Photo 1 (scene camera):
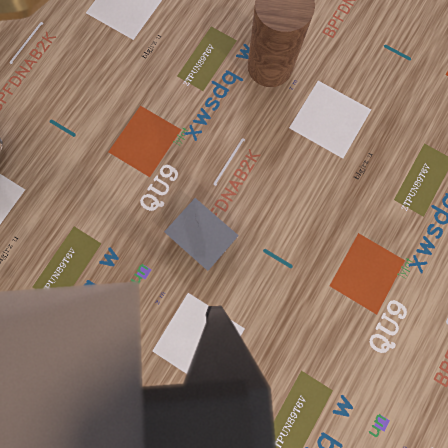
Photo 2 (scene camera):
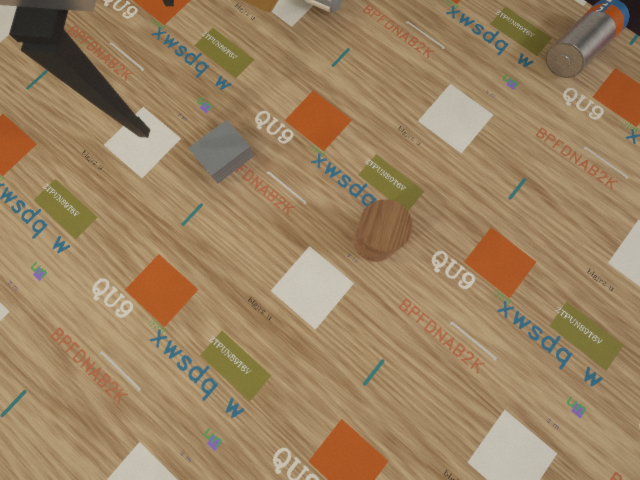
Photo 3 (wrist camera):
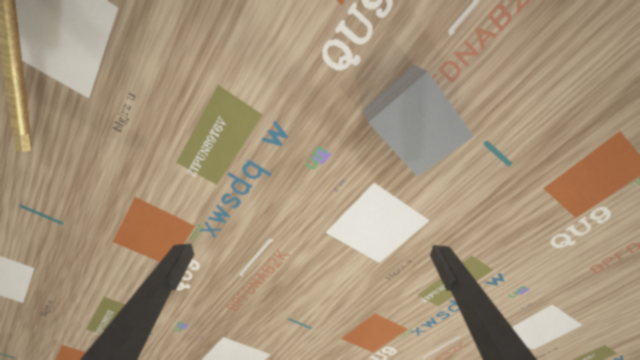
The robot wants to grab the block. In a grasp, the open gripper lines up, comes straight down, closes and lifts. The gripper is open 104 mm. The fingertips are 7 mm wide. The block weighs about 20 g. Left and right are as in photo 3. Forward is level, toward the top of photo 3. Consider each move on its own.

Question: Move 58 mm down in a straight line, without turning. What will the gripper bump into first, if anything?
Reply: The table

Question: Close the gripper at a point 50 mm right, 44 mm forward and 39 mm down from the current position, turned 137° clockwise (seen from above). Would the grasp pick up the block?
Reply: Yes

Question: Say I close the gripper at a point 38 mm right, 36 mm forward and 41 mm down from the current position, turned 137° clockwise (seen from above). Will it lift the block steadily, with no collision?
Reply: Yes

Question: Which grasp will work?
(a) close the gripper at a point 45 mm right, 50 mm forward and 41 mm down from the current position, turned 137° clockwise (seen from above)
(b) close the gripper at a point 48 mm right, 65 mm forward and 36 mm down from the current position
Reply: (a)

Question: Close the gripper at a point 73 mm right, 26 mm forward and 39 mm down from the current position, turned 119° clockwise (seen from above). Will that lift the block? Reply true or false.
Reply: false

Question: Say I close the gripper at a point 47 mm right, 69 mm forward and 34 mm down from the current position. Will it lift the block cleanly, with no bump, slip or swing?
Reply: No.

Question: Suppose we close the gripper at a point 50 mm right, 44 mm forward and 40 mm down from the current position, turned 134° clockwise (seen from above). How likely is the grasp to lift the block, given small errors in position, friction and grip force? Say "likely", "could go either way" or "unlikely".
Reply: likely

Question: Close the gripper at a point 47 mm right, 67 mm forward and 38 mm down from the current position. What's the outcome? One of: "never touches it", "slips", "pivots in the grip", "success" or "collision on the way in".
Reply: slips

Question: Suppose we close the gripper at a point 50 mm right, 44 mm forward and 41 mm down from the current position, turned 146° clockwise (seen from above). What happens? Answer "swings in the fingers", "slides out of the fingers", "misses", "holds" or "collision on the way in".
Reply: holds

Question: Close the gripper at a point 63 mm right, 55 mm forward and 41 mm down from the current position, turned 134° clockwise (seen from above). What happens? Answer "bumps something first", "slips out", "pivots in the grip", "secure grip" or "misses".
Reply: secure grip
